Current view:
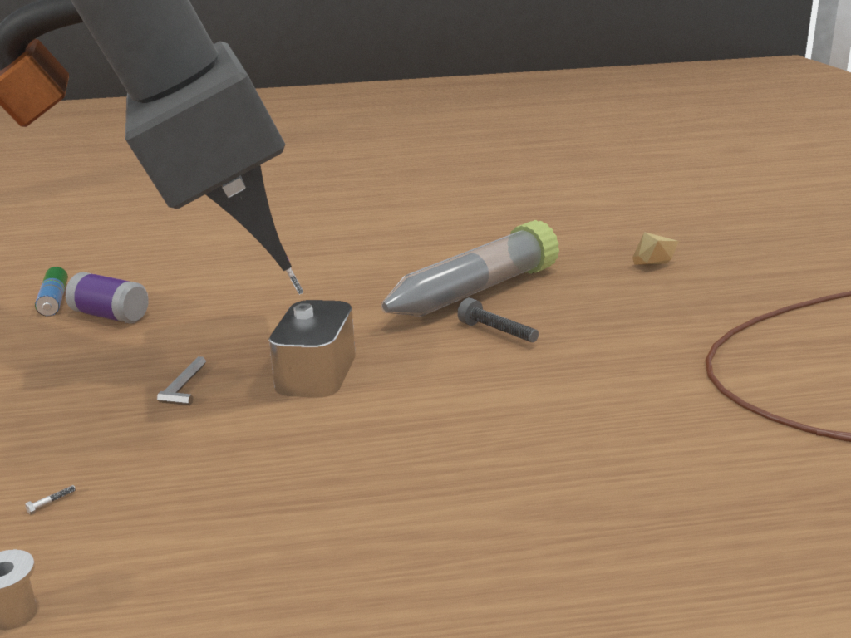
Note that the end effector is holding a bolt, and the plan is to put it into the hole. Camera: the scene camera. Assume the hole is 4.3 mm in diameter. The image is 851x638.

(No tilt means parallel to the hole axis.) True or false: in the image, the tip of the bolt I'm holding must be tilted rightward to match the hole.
False
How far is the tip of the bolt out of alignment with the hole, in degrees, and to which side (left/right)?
20.8 degrees, right
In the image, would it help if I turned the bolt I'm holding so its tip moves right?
No
